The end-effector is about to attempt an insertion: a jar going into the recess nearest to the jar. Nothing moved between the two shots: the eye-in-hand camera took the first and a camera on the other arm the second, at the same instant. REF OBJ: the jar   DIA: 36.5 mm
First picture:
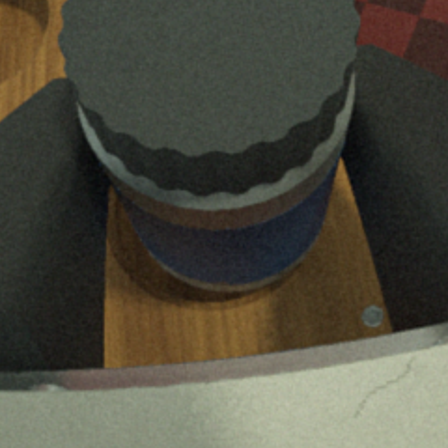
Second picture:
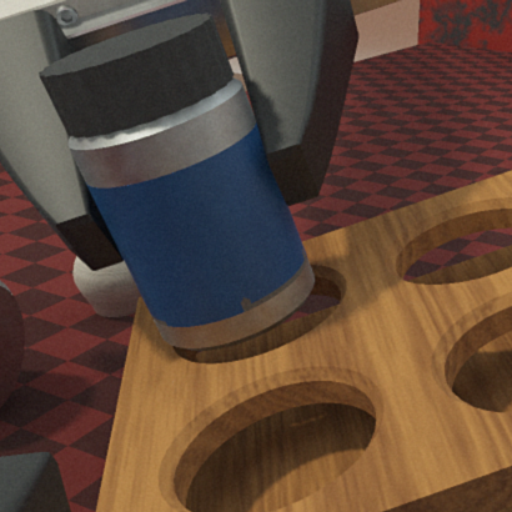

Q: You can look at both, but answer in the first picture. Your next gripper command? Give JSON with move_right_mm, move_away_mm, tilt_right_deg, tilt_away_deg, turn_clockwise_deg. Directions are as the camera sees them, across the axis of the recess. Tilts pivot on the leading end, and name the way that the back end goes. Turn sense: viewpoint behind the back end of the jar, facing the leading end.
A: {"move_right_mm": -3.9, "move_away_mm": 0.3, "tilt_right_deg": 0, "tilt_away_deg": 0, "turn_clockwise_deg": 0}
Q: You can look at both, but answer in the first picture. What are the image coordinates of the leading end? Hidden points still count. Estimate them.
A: [229, 201]
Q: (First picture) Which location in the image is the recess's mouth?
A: [209, 205]
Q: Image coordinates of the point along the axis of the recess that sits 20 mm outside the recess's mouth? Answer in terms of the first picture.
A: [201, 165]
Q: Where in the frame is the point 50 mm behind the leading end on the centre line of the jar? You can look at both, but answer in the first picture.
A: [213, 65]
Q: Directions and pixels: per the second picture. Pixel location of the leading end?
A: [241, 309]
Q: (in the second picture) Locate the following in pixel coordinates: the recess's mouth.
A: [259, 310]
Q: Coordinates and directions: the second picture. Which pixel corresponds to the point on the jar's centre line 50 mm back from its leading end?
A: [150, 99]
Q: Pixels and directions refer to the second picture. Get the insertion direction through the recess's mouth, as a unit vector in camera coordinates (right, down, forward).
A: [0.27, 0.83, 0.48]
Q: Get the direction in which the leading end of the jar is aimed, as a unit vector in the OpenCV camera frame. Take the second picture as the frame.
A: [0.27, 0.83, 0.48]
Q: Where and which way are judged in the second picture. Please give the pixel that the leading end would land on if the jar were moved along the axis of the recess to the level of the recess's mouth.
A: [243, 315]
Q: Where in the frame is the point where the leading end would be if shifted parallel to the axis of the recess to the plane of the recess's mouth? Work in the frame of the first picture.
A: [229, 203]
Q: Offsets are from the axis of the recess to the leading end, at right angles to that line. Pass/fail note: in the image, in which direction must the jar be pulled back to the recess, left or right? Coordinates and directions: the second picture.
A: Right
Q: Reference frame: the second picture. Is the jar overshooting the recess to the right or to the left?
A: left
